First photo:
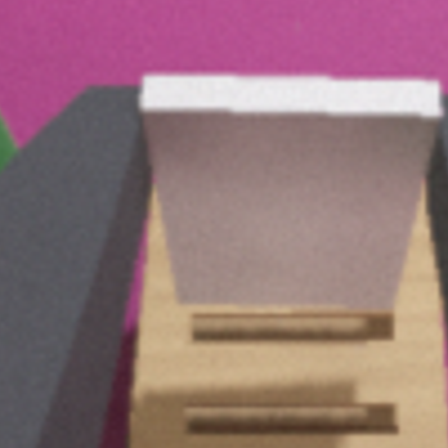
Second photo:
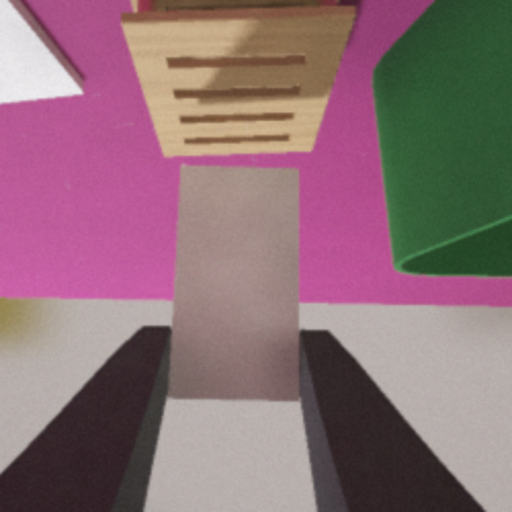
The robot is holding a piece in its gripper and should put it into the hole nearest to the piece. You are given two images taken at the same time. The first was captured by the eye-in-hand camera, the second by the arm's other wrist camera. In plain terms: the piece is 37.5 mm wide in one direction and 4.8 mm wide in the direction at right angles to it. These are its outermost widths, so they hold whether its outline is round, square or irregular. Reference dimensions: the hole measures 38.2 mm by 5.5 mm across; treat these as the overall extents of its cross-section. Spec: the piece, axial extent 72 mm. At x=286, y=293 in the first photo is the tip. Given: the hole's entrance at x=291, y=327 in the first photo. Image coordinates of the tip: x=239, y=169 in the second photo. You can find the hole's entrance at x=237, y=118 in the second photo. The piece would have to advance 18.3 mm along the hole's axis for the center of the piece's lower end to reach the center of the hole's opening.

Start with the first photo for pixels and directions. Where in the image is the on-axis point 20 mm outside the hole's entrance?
x=285, y=289
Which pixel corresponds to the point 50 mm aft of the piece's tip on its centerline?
x=289, y=169
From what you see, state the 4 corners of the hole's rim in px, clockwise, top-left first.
x=191, y=313, x=393, y=311, x=394, y=341, x=189, y=342
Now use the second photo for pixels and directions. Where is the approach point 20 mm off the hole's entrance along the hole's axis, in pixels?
x=239, y=174
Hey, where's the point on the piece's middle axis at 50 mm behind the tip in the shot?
x=235, y=325
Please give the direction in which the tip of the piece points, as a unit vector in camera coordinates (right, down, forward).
[0.02, -0.97, 0.24]
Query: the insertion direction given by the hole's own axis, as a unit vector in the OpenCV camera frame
[-0.05, -0.97, 0.25]
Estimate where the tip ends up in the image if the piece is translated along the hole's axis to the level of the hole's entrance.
x=237, y=118
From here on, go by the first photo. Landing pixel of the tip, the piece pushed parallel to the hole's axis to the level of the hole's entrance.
x=291, y=327
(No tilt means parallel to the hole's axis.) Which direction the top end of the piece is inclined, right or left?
It is inclined to the right.
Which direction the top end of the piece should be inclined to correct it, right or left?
It should be inclined to the left.
